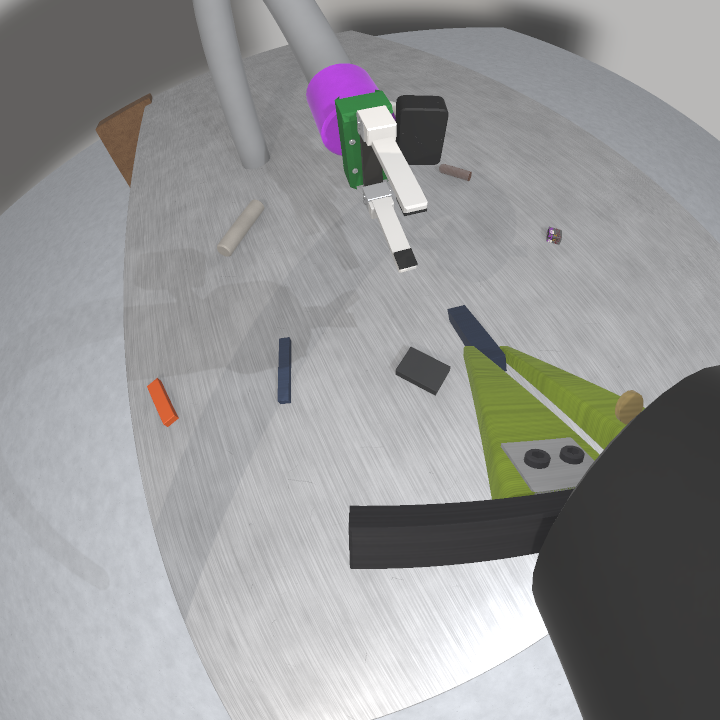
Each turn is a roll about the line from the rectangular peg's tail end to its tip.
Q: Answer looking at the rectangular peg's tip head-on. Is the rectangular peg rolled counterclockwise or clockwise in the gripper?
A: clockwise

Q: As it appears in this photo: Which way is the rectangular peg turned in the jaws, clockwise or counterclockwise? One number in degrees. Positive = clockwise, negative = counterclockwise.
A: -15

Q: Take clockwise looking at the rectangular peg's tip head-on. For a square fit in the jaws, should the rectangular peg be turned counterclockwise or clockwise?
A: counterclockwise

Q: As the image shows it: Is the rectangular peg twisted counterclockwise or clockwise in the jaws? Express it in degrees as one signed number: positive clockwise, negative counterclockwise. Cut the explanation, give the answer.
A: -15

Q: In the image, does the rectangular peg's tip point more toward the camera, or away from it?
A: away
